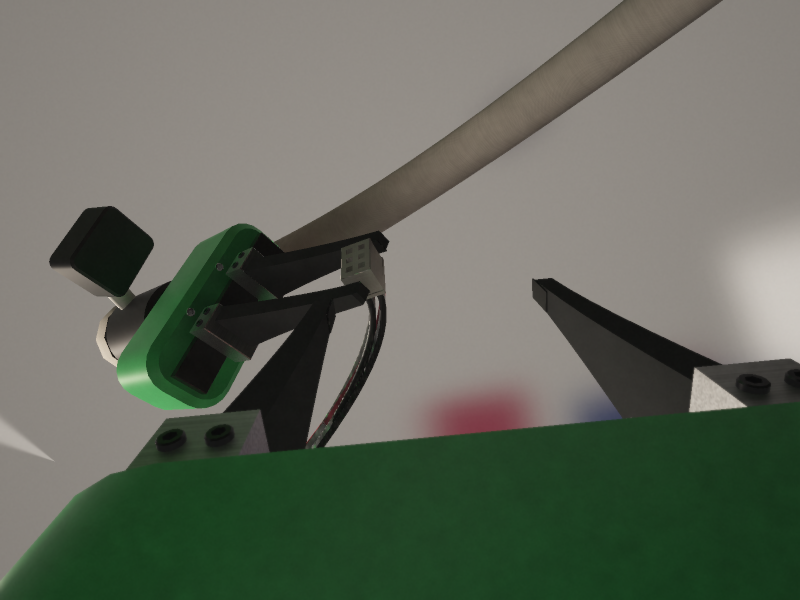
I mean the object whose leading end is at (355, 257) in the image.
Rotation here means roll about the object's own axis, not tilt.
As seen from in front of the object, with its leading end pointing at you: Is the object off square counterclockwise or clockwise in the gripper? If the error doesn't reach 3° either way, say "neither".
counterclockwise
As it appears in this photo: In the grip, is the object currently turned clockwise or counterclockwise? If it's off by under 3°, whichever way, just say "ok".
counterclockwise
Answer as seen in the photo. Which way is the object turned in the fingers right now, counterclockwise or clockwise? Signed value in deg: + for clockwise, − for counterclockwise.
-21
